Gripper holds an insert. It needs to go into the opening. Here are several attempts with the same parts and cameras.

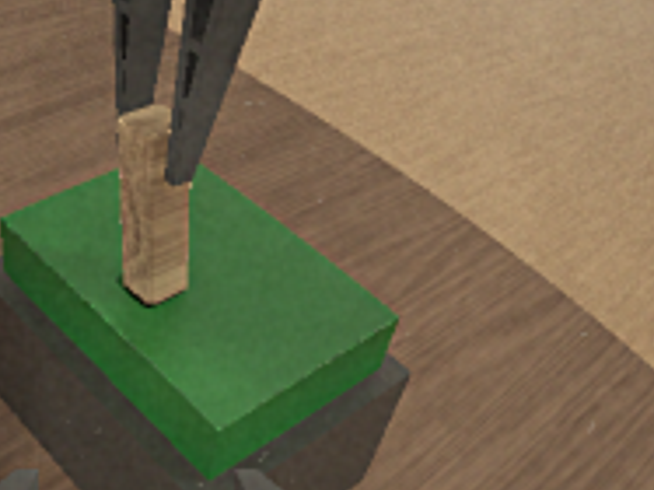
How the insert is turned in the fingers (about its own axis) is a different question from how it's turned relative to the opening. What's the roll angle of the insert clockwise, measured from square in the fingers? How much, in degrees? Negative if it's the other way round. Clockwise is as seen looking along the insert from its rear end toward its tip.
+1.8
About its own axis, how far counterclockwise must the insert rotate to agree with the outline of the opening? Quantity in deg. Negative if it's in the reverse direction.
+1.9
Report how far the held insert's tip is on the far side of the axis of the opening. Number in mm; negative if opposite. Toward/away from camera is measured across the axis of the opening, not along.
-1.4
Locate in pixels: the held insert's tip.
(155, 284)

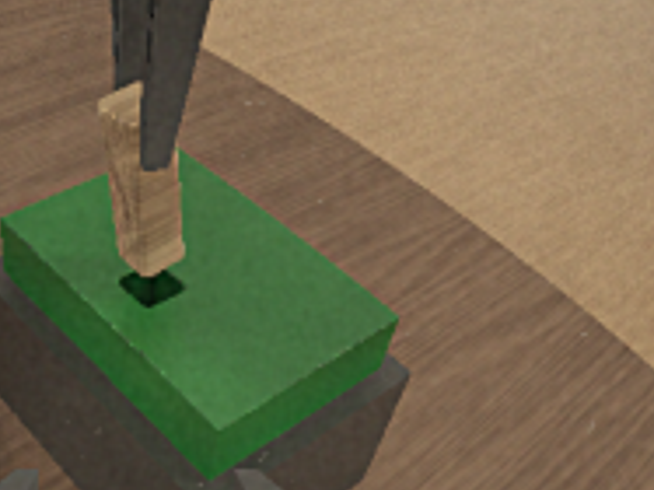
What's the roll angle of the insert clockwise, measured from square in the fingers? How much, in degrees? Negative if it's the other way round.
-18.3
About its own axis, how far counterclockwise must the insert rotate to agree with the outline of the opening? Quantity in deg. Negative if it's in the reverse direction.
+2.3
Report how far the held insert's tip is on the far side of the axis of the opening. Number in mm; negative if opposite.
+1.6
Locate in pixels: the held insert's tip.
(150, 254)

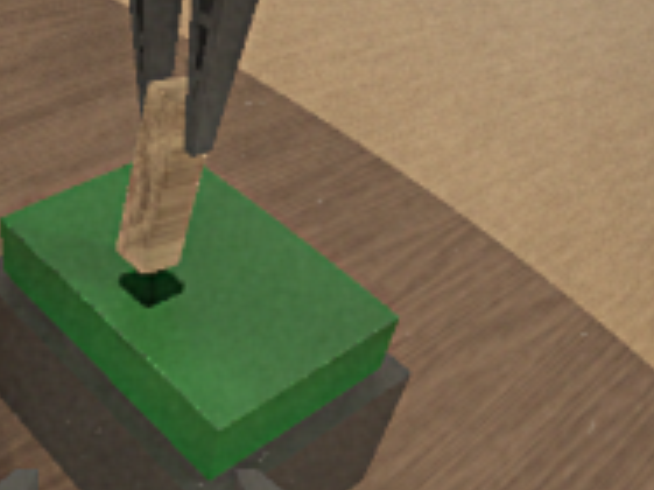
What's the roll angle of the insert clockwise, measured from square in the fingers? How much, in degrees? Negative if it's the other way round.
0.0
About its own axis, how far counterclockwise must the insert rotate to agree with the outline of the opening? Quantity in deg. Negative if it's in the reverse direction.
+1.4
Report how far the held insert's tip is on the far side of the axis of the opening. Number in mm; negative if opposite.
+5.1
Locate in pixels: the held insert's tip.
(147, 255)

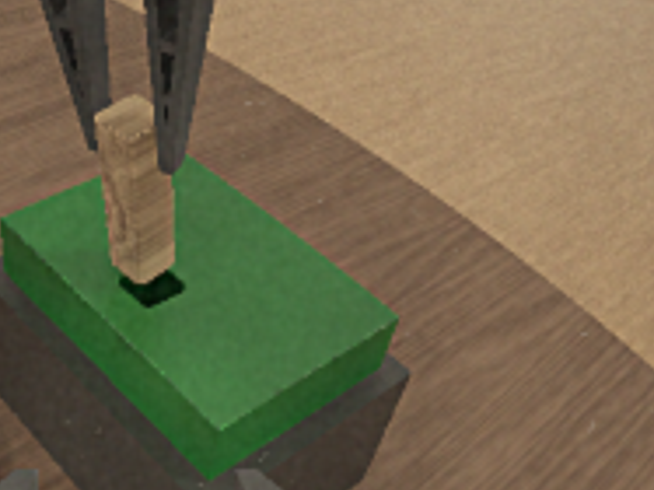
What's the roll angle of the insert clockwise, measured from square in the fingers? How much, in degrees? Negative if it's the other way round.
+19.1
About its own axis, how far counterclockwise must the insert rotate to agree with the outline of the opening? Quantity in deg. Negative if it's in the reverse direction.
-3.0
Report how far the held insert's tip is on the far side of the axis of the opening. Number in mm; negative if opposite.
+5.7
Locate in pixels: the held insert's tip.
(143, 261)

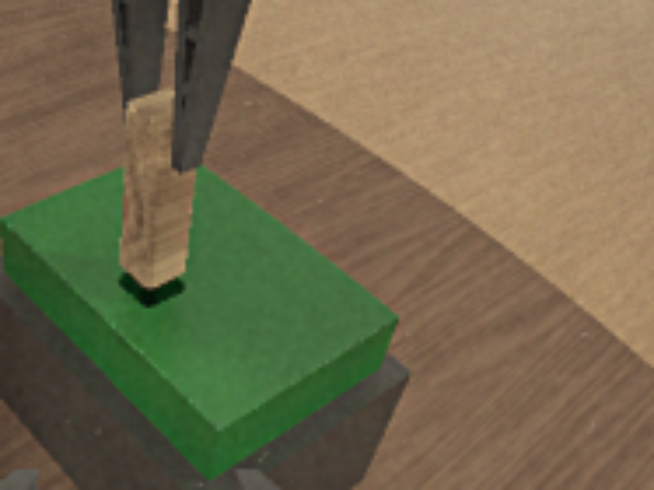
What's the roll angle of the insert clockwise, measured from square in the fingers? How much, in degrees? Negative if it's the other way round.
0.0
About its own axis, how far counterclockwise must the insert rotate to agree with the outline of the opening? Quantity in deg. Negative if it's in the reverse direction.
0.0
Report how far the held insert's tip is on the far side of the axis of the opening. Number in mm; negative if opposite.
0.0
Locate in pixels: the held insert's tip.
(152, 267)

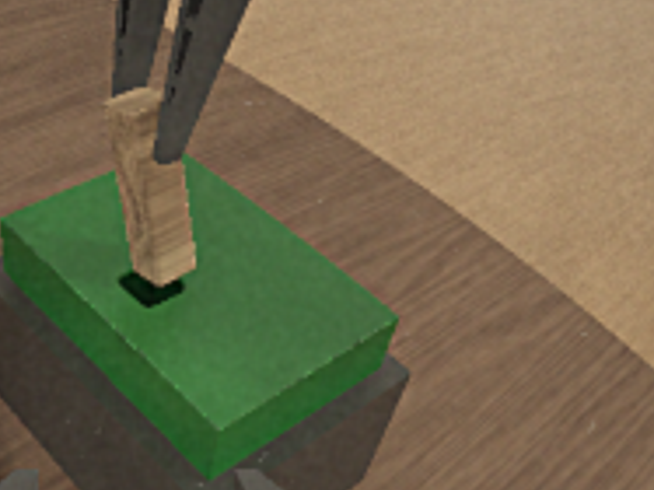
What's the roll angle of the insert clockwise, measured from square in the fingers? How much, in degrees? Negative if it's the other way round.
-4.5
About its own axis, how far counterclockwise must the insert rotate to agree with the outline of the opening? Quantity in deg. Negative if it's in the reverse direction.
+1.7
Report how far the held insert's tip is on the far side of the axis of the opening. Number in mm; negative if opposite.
+4.4
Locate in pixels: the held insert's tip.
(164, 267)

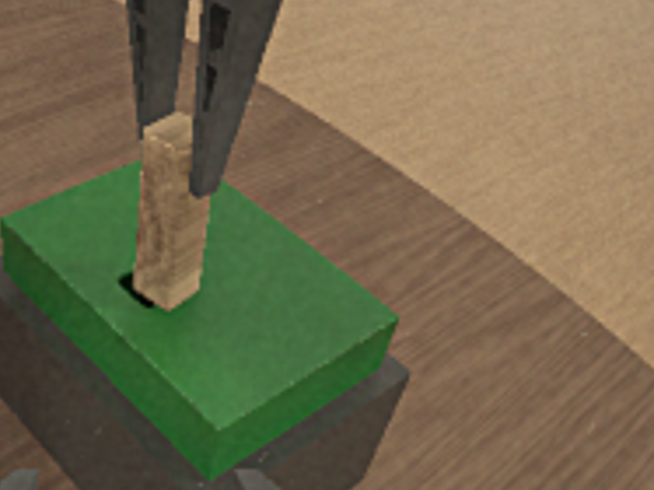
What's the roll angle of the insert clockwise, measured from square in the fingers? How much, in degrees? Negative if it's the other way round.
-8.1
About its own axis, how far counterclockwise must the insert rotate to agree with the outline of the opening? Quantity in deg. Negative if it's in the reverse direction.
-8.1
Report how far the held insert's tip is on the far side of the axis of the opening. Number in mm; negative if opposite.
-3.0
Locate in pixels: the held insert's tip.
(166, 287)

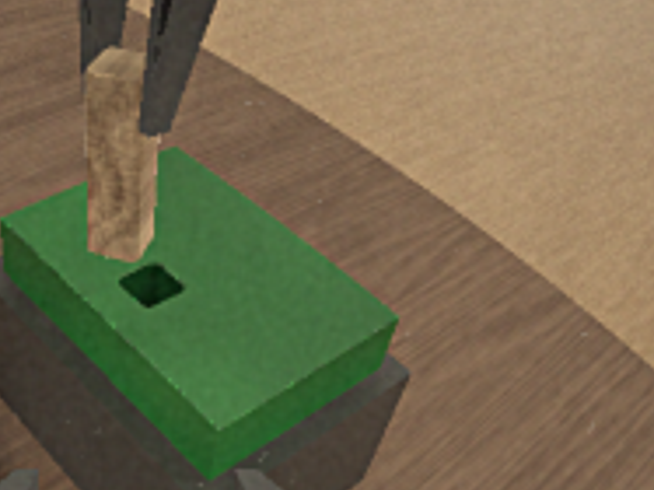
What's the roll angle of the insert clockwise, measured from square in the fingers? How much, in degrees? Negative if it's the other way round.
-31.0
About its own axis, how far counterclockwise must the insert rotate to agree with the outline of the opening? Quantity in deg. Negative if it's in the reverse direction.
-31.0
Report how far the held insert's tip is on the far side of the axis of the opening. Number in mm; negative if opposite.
-8.4
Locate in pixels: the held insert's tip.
(120, 242)
